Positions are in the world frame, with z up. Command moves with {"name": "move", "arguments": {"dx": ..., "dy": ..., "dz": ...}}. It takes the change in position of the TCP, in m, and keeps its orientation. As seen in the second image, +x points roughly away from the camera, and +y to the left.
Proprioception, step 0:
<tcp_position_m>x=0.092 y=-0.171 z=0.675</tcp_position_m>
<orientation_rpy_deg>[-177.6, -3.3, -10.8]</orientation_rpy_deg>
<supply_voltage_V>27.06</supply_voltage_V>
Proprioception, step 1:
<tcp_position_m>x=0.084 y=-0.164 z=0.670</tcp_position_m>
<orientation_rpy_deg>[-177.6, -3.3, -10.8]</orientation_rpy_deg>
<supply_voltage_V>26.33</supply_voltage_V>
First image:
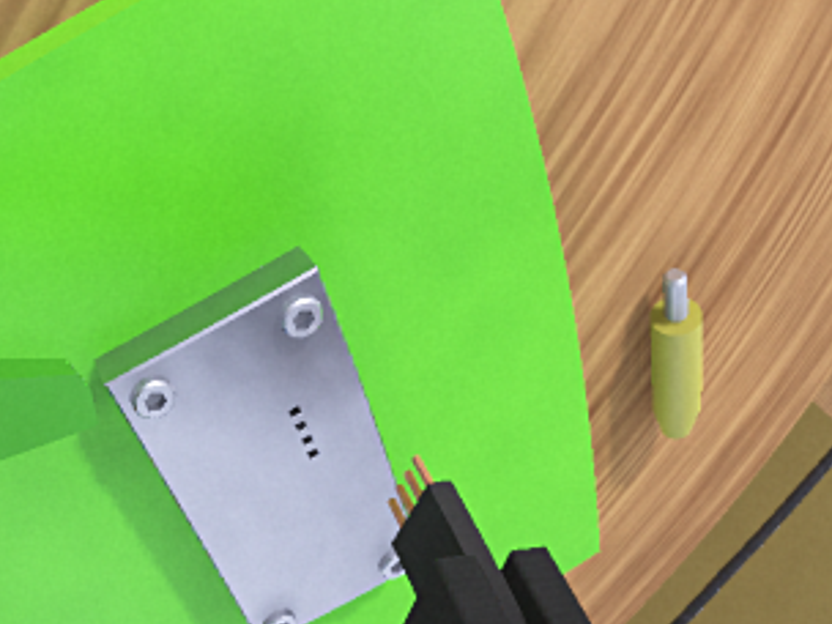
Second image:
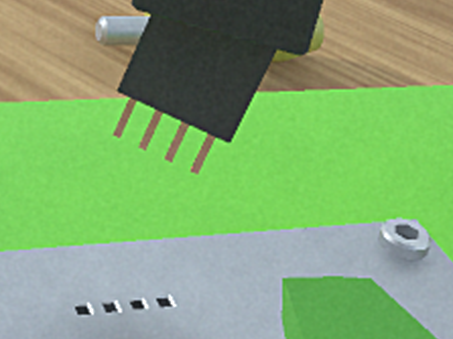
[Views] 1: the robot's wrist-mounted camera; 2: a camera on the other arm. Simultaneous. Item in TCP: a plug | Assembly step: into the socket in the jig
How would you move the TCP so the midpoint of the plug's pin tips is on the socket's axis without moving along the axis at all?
{"name": "move", "arguments": {"dx": -0.011, "dy": 0.001, "dz": 0.000}}
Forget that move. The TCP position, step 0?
x=0.092 y=-0.171 z=0.675
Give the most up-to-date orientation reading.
[-177.6, -3.3, -10.8]
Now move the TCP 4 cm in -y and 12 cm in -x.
{"name": "move", "arguments": {"dx": -0.120, "dy": -0.040, "dz": 0.000}}
